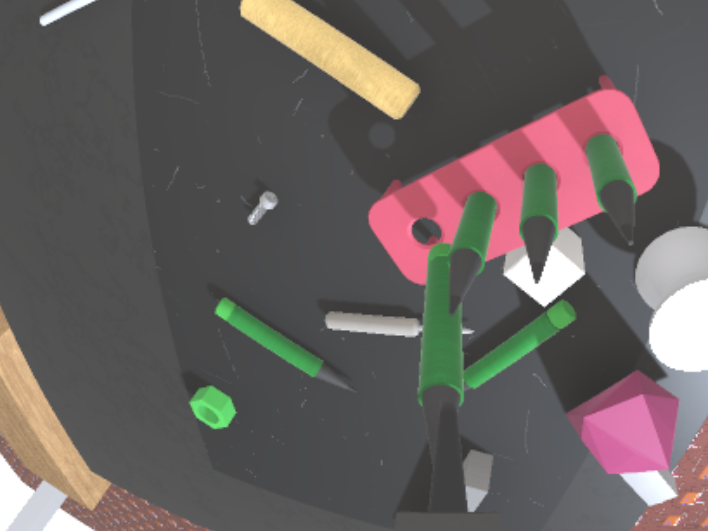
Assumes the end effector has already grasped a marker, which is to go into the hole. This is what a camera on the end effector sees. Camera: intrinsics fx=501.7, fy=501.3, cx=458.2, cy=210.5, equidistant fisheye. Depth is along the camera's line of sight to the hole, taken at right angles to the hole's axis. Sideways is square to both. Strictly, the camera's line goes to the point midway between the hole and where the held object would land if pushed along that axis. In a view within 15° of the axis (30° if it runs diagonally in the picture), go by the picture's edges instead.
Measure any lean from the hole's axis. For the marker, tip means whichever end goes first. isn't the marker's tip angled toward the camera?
no
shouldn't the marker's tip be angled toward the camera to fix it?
yes
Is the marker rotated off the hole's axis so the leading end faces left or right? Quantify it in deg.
Left, 9.0°
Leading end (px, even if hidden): (443,255)
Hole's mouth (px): (425,233)
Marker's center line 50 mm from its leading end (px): (442,333)
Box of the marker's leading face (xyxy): [430, 244, 457, 266]
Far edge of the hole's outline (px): (421,245)
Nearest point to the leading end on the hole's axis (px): (418,249)
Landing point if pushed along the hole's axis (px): (449,238)
